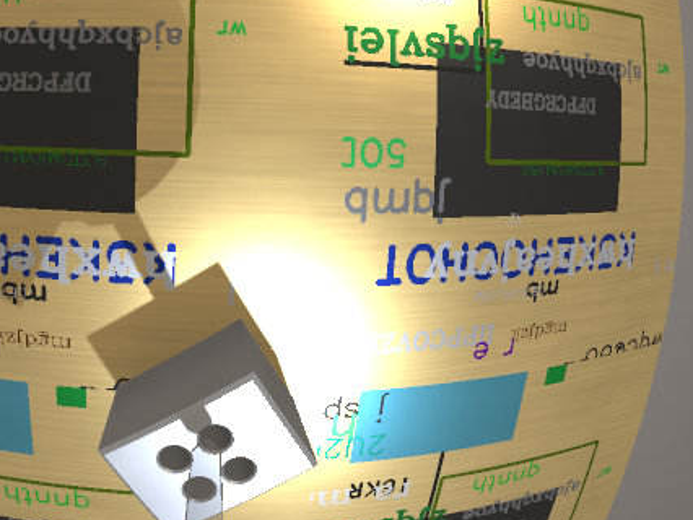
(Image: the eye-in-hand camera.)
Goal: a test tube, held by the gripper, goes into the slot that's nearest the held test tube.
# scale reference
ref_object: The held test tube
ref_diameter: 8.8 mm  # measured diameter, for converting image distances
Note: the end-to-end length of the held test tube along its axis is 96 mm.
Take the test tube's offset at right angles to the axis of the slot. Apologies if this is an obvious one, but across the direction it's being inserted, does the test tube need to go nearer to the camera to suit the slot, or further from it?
further
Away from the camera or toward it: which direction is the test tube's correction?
Away from the camera.
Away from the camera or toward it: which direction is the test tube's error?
Toward the camera.
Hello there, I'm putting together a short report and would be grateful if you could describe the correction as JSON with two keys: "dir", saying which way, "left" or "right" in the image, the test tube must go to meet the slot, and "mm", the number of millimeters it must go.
{"dir": "right", "mm": 2.6}
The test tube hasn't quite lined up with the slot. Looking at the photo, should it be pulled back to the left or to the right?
It should be pulled back to the right.
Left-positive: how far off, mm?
2.6 mm
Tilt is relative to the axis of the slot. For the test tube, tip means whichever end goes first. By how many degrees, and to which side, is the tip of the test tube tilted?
2° to the right
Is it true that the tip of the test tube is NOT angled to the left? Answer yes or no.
yes
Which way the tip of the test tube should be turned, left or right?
It should be turned to the left.
